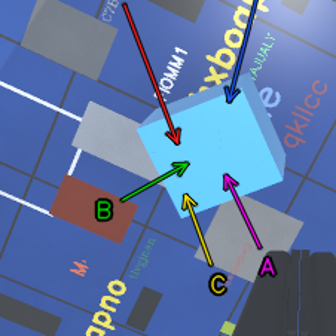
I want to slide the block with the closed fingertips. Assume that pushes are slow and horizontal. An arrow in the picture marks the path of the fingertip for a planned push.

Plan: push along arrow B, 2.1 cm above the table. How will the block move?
It slides along with almost no turn.
